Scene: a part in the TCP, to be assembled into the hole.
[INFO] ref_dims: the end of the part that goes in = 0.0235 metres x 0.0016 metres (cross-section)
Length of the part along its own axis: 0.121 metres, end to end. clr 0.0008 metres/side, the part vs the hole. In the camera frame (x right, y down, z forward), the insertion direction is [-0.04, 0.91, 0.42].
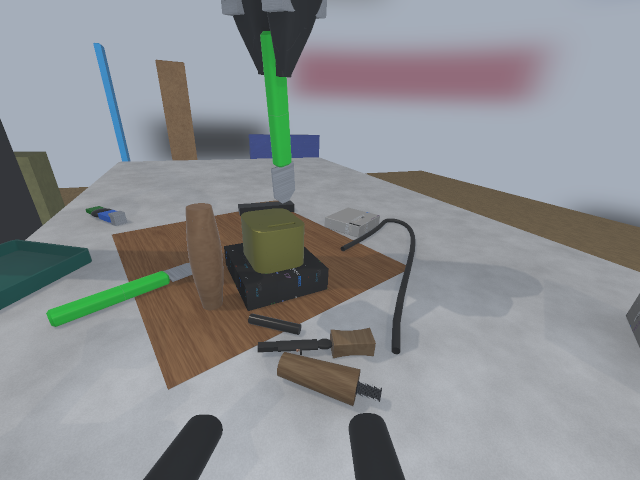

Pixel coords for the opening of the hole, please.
(282, 224)
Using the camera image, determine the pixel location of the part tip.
(285, 202)
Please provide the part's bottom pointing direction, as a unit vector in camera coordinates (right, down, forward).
[0.01, 0.82, 0.57]
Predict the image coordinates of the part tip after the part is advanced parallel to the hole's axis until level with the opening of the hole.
(285, 223)
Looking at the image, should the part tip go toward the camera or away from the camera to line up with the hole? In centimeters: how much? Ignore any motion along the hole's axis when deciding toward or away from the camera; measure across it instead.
Can't tell exactly from this view: somewhere between 1.10 cm toward and 0.00 cm. A closer look or another angle would help.
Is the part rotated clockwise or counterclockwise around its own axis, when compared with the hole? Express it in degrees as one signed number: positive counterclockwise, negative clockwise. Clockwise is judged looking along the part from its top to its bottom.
19
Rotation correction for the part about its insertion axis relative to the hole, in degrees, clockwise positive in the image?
+19
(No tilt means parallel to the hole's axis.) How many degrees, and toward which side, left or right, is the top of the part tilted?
4 degrees, left
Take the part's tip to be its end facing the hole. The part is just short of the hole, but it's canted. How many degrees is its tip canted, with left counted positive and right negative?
-4°
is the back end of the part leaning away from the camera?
no
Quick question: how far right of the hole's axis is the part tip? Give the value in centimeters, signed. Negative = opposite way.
0.33
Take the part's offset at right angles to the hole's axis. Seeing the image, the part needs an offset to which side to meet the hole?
The left
